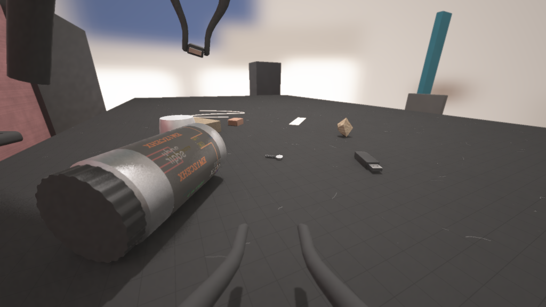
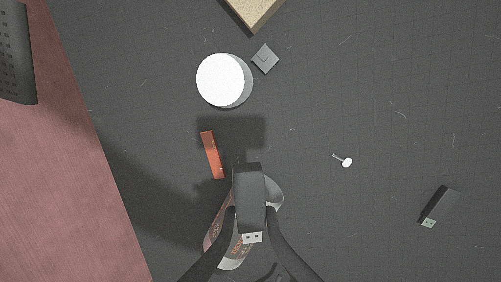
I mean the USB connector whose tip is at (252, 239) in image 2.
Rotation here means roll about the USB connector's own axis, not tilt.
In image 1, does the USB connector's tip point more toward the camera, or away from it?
toward

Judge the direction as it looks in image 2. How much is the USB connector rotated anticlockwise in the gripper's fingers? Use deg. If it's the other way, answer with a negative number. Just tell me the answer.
6
